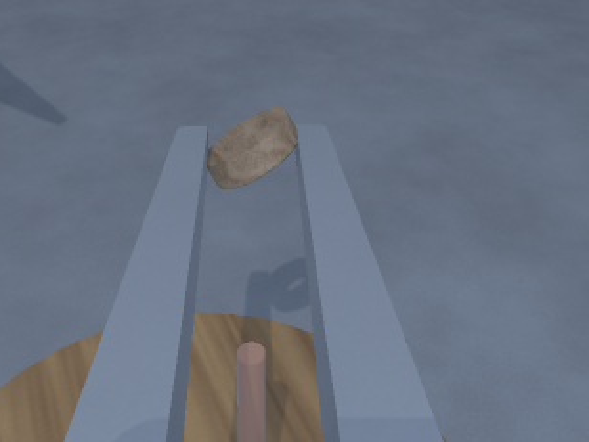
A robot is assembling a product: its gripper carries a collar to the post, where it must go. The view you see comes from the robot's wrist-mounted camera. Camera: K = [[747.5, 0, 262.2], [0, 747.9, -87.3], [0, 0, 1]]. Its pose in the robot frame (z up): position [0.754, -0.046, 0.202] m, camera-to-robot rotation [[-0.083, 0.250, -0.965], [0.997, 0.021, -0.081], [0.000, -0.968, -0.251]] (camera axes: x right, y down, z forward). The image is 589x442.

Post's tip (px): [251, 353]
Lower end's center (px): [259, 159]
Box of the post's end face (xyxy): [237, 341, 265, 364]
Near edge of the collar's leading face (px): [254, 181]
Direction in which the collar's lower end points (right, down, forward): [0.51, 0.86, 0.04]
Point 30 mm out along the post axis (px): [250, 240]
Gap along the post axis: 48.5 mm
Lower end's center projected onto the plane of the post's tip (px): [259, 345]
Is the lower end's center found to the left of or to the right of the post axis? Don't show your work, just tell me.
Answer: Right
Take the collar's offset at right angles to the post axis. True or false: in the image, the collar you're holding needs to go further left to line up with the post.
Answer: True
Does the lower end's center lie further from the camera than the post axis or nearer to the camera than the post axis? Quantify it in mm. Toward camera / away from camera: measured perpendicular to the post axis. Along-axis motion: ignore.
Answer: 2.0 mm further
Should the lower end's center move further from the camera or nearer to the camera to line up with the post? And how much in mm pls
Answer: 2.0 mm nearer
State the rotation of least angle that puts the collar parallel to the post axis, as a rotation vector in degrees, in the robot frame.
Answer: [-31, 8, 0]
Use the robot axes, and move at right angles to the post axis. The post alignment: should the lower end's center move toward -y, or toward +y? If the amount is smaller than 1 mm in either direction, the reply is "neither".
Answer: -y
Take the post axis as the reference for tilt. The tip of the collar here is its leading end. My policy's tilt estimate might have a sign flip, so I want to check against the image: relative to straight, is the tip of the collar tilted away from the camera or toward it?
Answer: The tip is tilted toward the camera.
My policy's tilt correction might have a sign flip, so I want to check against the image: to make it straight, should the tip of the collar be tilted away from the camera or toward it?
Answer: The tip should be tilted away from the camera.
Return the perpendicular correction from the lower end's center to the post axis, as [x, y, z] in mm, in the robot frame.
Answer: [2.2, -1.7, 0.0]
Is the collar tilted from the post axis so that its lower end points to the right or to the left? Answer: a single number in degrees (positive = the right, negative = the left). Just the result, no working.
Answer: +30
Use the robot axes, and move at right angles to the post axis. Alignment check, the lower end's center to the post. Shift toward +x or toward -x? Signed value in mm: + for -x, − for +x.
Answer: -2.2
